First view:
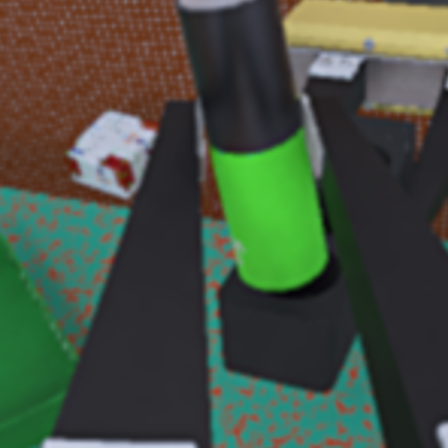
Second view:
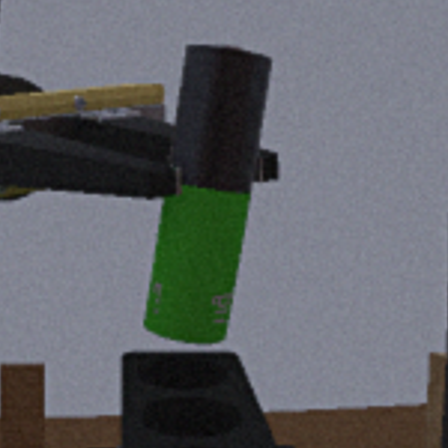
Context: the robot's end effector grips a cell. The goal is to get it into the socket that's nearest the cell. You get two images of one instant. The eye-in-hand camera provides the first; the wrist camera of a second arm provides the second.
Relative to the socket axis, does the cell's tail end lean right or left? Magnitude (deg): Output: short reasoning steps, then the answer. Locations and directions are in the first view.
Tip at [282, 262]
50 mm back along its center line: [243, 78]
If it were straight, that would be at [276, 78]
The difference has a component of 32.8 px left
At about 4.77 px/mm, that's 32.8 / 4.77 = 6.9 mm
Its tail end leans asin(6.9 / 50) = 8° that way, so its tip points right
=> left, 8 deg
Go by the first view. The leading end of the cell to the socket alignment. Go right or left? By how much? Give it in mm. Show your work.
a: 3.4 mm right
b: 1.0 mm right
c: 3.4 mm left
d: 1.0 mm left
Tip at [282, 262], socket at [297, 270]
Gap along the axis ≈ 8.3 mm
Pushed straight in, it lands at [283, 287]
Its miss has a component of 14.0 px left
Scale that way ≈ 4.07 px/mm
Offset = 14.0 / 4.07 = 3.4 mm
=> a
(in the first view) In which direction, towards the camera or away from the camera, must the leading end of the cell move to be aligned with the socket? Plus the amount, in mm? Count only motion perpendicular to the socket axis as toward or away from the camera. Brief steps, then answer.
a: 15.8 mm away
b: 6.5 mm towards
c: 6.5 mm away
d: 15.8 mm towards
The first view: tip at [282, 262], socket at [297, 270]
The second view: tip at [184, 331], socket at [181, 372]
Let g be the gap along the axis, d the offset away from the first view's camera, and s the offset to the right in the first view
s ≈ -3.4 mm
In the first view it looks 2.0 mm out along the axis: 0.76 g + 0.65 d + 0.01 s = 2.0
In the second view it looks 10.3 mm out along the axis: 0.94 g - 0.32 d - 0.15 s = 10.3
Solving: g = 8.2 mm, d = -6.5 mm
=> c
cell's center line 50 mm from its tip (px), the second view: [217, 132]
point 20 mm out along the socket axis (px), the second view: [183, 294]
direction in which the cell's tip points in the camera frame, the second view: [-0.14, 0.96, 0.22]
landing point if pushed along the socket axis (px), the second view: [183, 362]
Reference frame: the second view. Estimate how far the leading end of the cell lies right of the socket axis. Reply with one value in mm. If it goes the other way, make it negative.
+0.4
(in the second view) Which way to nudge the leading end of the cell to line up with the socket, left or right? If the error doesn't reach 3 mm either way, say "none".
none
